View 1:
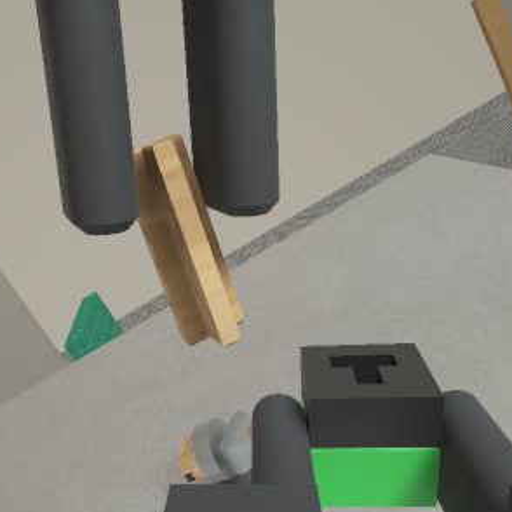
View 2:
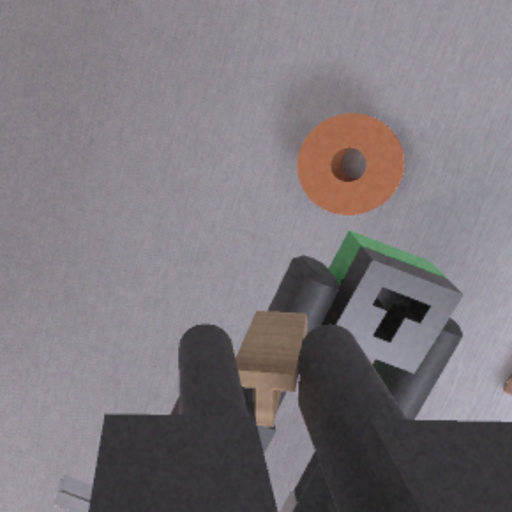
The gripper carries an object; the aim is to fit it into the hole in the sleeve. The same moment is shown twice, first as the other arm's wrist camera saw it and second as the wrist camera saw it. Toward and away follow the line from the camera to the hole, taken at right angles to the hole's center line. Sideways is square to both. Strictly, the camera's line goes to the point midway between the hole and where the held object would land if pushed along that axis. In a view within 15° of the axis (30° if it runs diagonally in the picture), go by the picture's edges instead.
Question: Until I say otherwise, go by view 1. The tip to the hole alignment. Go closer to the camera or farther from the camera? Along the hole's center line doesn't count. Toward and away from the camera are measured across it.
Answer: Farther

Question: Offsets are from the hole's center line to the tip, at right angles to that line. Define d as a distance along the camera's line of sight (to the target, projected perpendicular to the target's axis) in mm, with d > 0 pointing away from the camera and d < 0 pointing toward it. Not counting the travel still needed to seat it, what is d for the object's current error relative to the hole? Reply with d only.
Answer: -11.3

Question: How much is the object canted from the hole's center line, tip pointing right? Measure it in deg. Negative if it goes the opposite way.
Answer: 15.2

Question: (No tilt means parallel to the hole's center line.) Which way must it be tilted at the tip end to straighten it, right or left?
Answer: left

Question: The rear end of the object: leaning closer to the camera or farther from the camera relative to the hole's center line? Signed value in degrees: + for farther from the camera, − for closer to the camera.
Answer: 0.0

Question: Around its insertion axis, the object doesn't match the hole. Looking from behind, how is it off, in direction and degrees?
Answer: Counter-clockwise by 24.7°

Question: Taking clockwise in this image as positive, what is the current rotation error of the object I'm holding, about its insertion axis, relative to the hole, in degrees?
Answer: -24.7°

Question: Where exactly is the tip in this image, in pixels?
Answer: (221, 336)

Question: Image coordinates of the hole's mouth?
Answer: (365, 368)

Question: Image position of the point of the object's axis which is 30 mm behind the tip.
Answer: (164, 176)

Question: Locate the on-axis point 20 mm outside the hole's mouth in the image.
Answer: (367, 270)

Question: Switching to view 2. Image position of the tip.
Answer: (281, 334)

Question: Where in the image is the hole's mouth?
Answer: (394, 318)

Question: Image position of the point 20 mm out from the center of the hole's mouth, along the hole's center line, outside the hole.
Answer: (422, 357)

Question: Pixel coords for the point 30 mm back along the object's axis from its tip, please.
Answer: (266, 386)

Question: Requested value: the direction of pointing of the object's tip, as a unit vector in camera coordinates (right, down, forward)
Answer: [0.36, -0.21, 0.91]

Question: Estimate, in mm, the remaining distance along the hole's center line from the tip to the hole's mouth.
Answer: 12.0 mm

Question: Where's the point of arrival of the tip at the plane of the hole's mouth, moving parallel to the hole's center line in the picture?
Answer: (274, 313)

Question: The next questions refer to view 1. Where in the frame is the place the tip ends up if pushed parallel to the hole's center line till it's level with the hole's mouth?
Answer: (225, 396)
